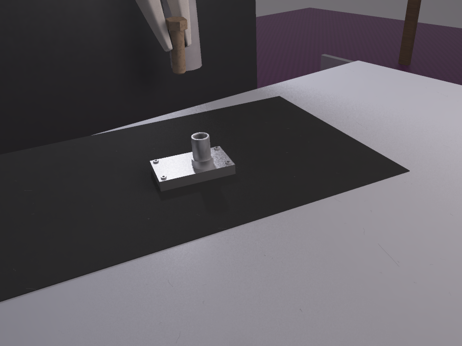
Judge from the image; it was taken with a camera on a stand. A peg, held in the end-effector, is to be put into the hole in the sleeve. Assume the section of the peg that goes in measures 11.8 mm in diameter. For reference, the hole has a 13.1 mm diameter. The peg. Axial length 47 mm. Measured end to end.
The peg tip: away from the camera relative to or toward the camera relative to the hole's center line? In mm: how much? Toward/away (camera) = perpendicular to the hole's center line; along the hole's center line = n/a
Hard to tell from this view: probably between 11.0 mm toward and 1.0 mm toward. I'd look again from closer, or from another side.

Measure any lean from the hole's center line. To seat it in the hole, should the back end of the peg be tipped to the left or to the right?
left

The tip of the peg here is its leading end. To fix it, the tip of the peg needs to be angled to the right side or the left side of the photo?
It needs to be angled to the right side.

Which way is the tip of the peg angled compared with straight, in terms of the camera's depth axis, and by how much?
Away from the camera, 5°

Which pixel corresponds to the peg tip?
(179, 72)

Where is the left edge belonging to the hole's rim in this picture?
(193, 136)

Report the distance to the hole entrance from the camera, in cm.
41.1 cm

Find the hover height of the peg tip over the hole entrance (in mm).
66.2

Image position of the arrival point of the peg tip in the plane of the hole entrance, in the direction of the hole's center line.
(187, 139)

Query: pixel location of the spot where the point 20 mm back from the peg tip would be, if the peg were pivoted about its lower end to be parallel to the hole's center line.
(176, 50)
